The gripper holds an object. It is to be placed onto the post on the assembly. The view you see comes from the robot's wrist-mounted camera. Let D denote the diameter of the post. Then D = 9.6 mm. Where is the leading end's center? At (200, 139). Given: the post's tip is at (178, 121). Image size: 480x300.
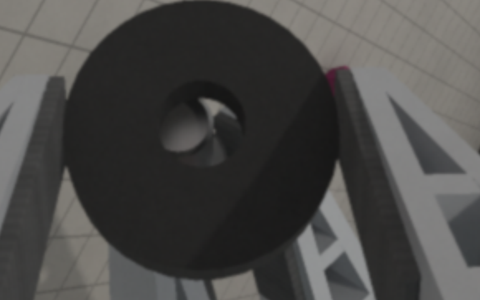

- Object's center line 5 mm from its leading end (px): (201, 126)
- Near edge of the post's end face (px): (180, 151)
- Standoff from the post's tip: 0.10 cm
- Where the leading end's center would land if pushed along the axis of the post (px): (201, 141)
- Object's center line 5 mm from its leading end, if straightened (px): (200, 124)

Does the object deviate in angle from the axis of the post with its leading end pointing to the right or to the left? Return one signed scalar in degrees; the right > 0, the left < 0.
-1

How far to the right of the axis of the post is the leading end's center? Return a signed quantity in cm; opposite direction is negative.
+0.29

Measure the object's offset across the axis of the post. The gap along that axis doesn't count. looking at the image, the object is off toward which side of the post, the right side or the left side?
the right side

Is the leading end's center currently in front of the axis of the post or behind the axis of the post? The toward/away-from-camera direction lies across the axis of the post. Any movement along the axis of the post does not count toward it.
In front
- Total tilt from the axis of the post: 3°
